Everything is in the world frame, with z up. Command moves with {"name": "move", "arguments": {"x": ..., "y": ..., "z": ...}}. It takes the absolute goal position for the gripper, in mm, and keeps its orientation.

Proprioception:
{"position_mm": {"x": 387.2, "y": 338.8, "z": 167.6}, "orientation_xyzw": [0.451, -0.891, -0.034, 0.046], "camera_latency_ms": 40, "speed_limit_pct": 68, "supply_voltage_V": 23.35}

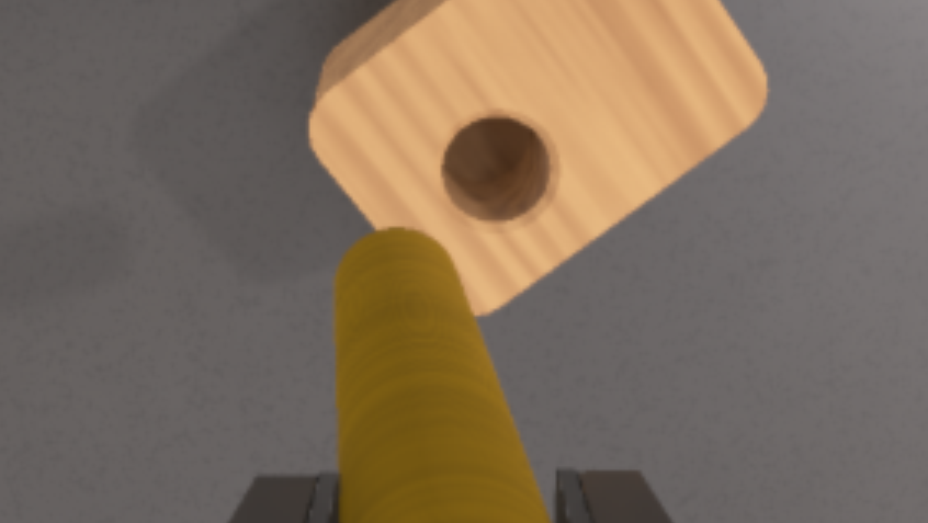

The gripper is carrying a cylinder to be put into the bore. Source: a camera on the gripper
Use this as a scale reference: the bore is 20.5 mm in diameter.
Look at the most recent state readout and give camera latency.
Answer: 40 ms
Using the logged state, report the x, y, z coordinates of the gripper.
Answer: {"x": 387.2, "y": 338.8, "z": 167.6}
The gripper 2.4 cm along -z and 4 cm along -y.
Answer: {"name": "move", "arguments": {"x": 387.2, "y": 298.8, "z": 143.6}}
